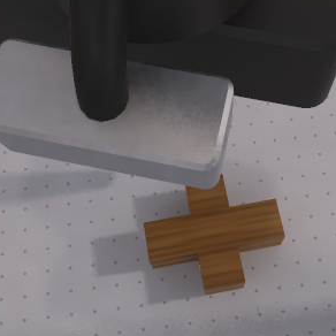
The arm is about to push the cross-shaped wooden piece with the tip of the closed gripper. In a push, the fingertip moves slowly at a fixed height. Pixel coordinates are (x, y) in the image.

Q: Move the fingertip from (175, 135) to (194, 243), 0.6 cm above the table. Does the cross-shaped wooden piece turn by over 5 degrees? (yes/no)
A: yes

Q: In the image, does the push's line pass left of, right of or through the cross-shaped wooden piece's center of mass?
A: Left of it
